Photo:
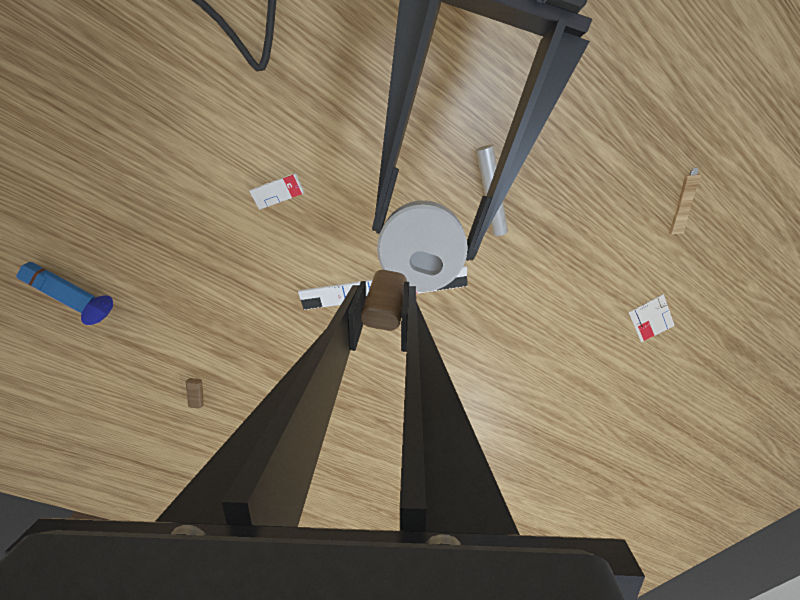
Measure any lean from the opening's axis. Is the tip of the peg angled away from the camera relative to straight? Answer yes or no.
no

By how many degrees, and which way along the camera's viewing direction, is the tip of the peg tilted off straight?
6° toward the camera

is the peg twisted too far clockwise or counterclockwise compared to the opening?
counterclockwise

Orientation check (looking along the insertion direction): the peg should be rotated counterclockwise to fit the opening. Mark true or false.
False

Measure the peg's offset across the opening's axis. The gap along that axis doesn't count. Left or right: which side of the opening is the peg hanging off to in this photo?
left

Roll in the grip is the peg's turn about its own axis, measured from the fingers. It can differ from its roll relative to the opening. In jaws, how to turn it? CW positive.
-9°
